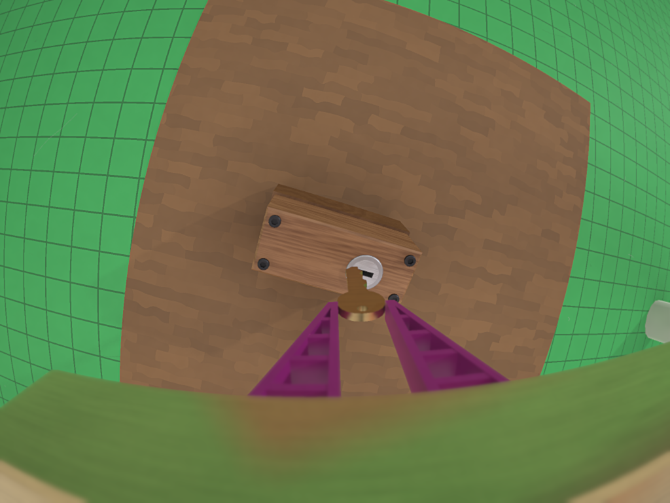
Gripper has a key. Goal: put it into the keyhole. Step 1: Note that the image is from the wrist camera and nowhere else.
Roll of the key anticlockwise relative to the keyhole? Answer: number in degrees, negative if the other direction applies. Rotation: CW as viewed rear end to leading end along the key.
19
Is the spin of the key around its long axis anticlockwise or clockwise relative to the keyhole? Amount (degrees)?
19 deg anticlockwise
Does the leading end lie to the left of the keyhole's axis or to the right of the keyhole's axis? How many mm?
4.0 mm left
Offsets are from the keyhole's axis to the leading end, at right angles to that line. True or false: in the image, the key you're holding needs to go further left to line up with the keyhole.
False
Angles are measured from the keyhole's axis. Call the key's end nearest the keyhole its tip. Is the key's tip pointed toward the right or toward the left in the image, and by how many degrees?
Toward the right, 2°
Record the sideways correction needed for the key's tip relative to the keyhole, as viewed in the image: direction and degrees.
Left, 2°
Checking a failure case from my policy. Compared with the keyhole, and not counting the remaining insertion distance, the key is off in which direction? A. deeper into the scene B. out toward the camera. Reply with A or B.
B
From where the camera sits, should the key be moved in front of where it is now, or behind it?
behind
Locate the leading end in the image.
(354, 268)
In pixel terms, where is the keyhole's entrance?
(364, 273)
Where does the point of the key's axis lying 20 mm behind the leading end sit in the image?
(358, 287)
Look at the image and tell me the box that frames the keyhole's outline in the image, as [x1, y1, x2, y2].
[355, 268, 373, 278]
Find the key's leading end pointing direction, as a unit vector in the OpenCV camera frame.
[-0.02, -0.35, 0.94]
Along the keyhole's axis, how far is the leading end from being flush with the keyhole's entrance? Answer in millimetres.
9.2 mm
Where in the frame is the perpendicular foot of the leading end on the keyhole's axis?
(367, 281)
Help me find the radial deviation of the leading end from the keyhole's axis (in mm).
9.0
